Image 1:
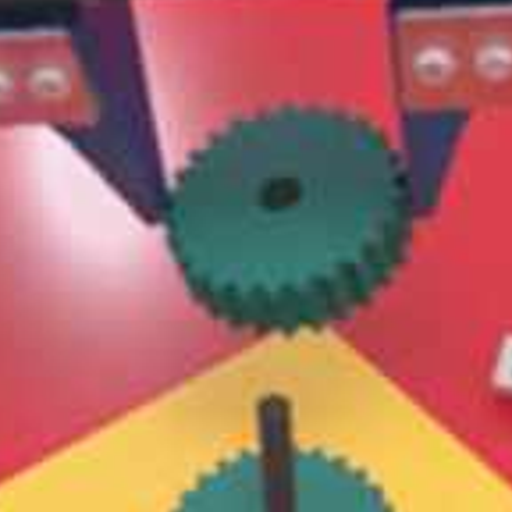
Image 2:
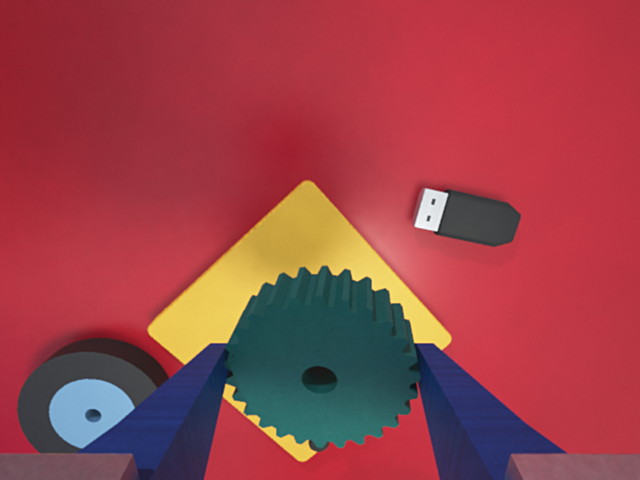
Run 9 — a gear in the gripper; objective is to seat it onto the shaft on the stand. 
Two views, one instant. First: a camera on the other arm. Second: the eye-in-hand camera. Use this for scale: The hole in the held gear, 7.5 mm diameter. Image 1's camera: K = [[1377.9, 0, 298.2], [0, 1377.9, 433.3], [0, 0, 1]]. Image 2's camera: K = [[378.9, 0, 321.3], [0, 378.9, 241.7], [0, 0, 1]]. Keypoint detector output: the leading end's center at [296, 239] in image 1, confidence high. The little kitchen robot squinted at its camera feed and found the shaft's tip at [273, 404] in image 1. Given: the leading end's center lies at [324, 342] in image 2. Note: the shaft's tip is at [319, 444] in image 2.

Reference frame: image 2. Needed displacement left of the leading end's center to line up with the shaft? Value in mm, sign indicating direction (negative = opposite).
4.5

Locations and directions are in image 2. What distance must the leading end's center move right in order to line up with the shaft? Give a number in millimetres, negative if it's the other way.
-4.5

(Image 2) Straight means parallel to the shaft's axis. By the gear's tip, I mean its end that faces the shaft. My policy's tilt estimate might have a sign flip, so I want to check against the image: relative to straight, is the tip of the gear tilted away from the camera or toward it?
The tip is tilted toward the camera.

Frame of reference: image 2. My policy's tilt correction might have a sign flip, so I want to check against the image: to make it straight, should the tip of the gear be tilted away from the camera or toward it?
The tip should be tilted away from the camera.

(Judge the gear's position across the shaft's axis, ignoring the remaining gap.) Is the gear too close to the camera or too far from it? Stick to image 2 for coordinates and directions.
Too close

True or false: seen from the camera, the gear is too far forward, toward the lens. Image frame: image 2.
True

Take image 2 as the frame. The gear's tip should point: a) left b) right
a

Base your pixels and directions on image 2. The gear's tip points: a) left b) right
b
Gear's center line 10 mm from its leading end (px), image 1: [283, 201]
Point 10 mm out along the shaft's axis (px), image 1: [270, 359]
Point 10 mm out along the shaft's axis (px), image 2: [322, 475]
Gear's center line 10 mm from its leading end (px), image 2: [320, 373]
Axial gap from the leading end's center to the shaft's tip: 5.3 mm
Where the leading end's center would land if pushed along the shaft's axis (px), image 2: [322, 331]
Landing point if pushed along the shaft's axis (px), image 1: [297, 263]

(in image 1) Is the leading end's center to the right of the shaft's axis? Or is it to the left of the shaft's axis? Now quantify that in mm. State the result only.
Right, 5.2 mm

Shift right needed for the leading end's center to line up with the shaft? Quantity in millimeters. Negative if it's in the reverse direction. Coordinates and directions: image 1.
-5.2
